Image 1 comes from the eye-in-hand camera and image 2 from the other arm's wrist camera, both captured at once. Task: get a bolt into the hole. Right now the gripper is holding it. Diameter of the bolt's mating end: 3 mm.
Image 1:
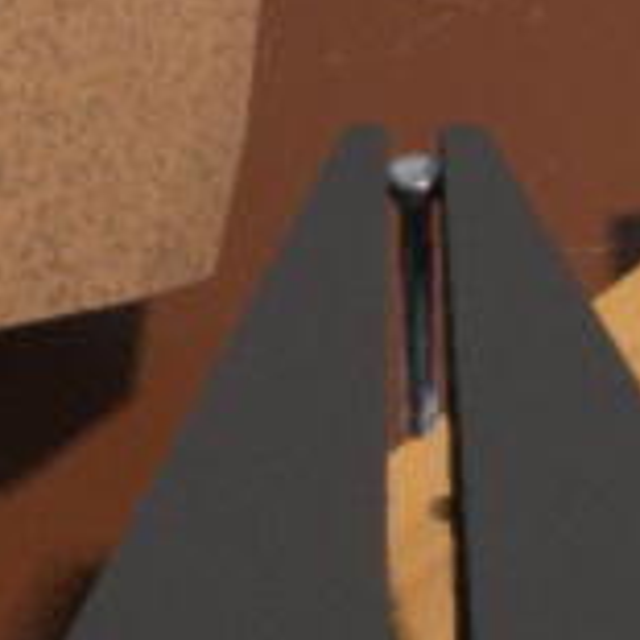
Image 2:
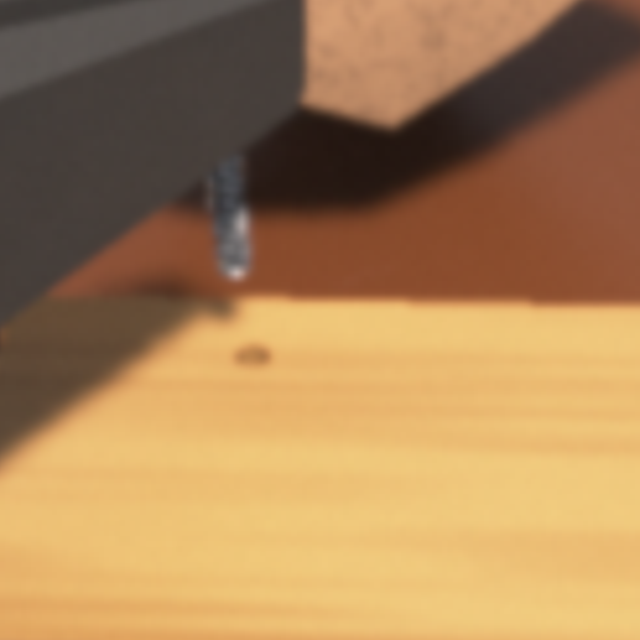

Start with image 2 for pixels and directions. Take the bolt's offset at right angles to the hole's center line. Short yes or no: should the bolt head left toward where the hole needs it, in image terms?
No
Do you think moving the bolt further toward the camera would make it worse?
No
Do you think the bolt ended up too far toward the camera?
No
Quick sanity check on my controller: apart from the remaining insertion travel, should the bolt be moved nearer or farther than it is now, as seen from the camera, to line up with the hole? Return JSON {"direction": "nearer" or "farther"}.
{"direction": "nearer"}
